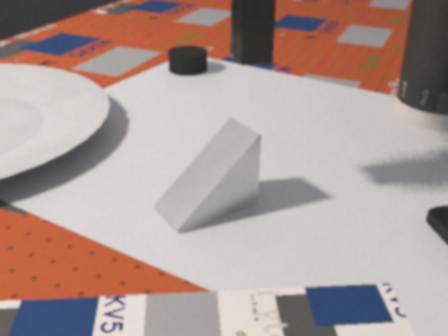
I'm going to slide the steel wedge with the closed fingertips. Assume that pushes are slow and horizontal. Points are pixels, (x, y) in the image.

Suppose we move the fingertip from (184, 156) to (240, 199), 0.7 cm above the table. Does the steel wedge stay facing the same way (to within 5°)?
No.
